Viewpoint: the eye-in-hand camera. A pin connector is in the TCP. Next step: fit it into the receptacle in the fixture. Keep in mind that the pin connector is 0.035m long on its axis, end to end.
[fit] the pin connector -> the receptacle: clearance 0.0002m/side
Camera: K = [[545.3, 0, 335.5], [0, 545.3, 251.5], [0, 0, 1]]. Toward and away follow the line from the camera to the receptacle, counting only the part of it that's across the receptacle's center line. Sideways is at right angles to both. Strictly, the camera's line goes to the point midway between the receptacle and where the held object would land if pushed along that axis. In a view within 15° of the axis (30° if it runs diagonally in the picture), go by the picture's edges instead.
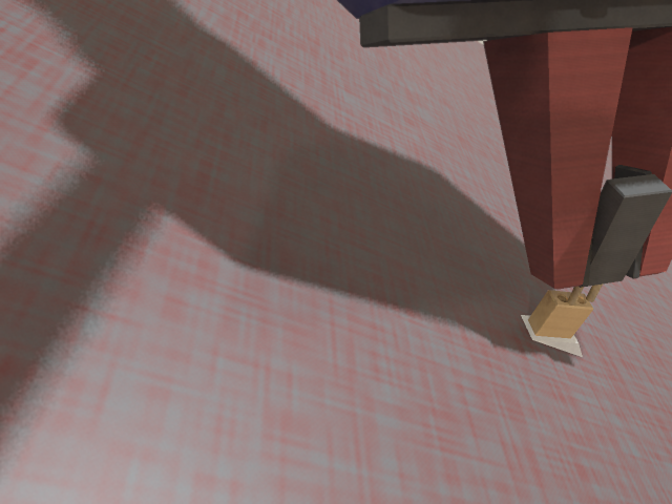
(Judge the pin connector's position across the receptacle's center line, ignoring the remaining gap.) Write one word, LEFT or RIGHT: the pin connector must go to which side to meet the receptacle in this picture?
LEFT
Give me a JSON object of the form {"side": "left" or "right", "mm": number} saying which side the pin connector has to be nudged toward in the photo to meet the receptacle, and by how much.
{"side": "left", "mm": 2.0}
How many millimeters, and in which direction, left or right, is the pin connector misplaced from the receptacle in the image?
2.0 mm, right
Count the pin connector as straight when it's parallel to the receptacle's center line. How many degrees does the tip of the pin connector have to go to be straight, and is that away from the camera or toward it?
9.5°, toward the camera
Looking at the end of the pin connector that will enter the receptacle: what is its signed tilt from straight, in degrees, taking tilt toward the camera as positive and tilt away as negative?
-9.5°
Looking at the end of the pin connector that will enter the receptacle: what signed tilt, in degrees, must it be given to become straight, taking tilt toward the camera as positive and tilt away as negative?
9.5°
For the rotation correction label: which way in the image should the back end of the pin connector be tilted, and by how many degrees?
Right, 6.9°
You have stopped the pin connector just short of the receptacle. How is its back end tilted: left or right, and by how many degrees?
Left, 6.9°
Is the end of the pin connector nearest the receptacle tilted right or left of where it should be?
right
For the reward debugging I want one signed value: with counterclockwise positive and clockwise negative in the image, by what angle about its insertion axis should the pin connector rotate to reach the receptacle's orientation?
-7.0°
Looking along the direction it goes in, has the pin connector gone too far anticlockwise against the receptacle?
Yes
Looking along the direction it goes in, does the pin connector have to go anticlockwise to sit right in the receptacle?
No
